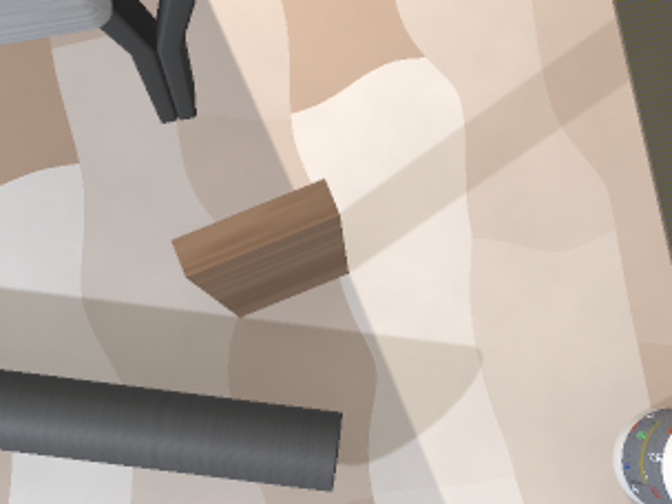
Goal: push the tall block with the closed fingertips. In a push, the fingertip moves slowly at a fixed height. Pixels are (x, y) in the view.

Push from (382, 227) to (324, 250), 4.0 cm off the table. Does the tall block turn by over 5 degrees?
No.
